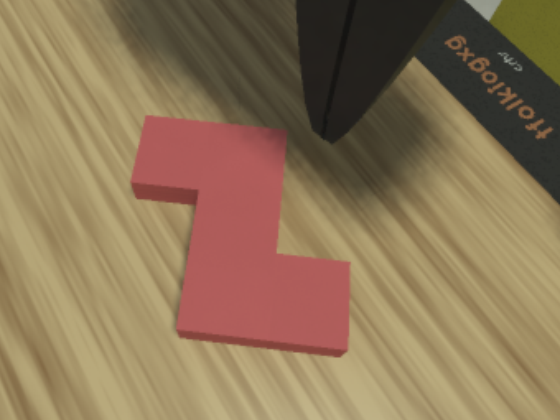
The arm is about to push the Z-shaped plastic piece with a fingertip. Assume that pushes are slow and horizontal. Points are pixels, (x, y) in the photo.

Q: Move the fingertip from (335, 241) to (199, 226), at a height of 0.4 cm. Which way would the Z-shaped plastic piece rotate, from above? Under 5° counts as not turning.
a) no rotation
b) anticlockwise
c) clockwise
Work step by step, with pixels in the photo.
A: In the photo, it goes mostly left.
The center of mass is at (236, 228).
The push's line passes through the center of mass.
Pushing left, through the center of mass, slides it with almost no turn.
Answer: a
